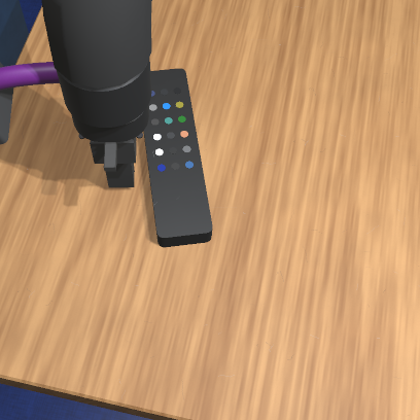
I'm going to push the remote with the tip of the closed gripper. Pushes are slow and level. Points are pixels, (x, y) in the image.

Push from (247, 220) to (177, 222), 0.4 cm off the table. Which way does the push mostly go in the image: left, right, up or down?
left

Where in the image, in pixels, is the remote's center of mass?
(172, 152)

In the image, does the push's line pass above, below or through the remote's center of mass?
Below it

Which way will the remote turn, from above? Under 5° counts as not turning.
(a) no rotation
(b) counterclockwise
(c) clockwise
c
